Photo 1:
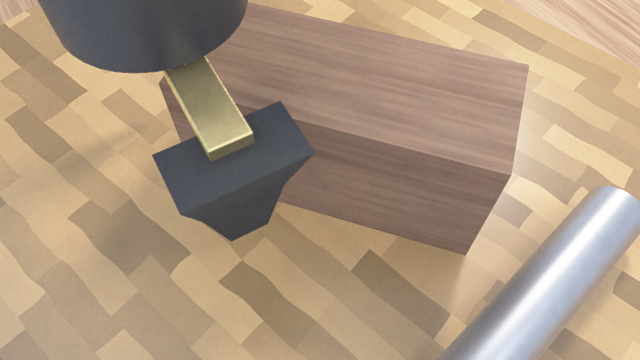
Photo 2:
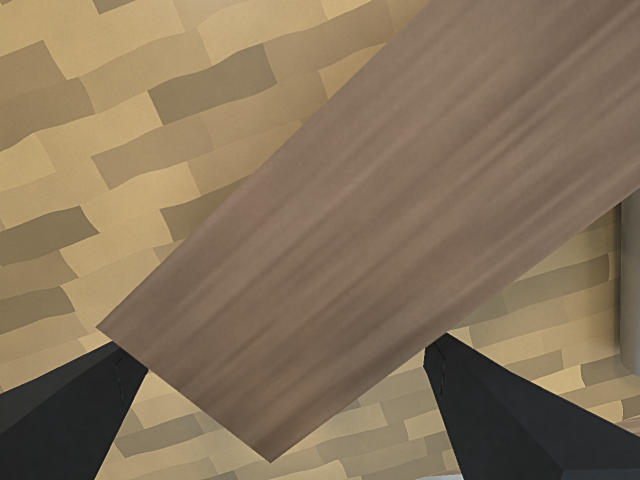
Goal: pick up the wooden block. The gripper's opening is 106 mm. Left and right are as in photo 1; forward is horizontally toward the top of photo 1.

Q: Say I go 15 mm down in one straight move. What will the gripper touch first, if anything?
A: Nothing
